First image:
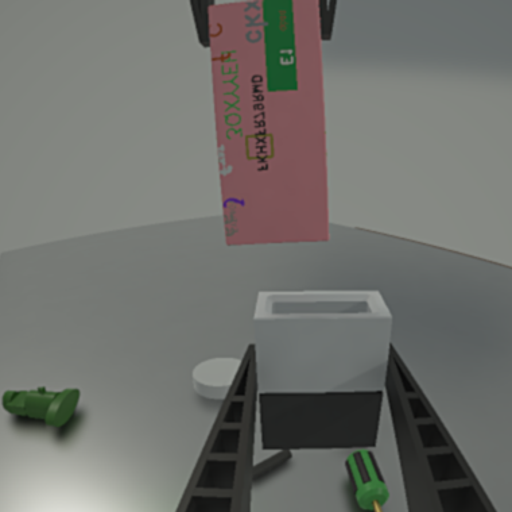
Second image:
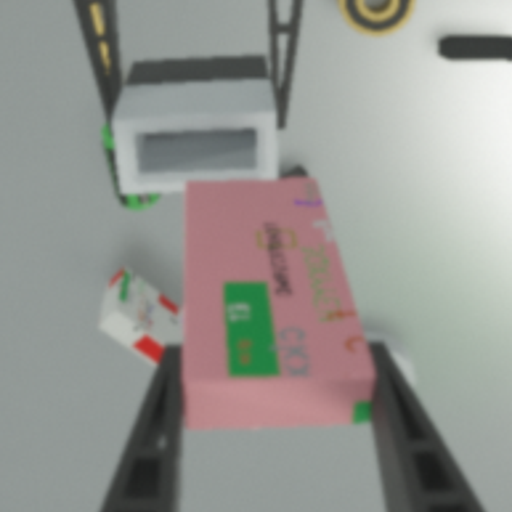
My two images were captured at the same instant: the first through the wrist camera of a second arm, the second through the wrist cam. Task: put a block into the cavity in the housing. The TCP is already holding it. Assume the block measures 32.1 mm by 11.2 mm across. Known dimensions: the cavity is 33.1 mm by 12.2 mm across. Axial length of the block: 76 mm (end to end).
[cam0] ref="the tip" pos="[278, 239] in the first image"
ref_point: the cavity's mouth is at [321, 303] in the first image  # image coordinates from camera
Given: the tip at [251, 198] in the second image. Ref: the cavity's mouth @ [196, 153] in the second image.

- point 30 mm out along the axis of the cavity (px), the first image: [322, 212]
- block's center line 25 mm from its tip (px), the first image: [273, 161]
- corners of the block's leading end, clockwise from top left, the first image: [233, 237], [325, 233], [327, 241], [227, 245]
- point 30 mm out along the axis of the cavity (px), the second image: [192, 204]
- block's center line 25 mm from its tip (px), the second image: [258, 250]
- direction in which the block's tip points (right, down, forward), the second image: [0.02, -0.57, 0.82]
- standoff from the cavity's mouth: 0.021 m
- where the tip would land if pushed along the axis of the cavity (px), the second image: [248, 164]
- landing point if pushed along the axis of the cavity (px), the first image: [279, 299]

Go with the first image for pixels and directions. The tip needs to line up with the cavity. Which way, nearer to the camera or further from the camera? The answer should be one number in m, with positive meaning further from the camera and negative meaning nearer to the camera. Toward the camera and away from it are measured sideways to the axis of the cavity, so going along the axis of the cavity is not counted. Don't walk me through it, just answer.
-0.003

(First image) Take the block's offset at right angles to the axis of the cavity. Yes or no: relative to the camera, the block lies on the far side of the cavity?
Yes

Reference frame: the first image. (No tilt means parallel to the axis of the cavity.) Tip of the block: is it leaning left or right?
Right.

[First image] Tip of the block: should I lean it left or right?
Left.

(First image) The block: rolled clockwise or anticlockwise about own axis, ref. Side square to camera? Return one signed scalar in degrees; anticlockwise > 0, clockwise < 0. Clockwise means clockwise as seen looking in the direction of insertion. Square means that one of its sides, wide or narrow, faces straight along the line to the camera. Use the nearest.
-4

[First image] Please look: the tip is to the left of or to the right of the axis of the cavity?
left

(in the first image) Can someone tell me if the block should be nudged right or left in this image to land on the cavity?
It should be nudged right.

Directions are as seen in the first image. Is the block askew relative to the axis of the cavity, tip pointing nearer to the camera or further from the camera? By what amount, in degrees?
0°

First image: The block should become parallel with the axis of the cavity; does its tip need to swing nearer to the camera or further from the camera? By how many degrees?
0°
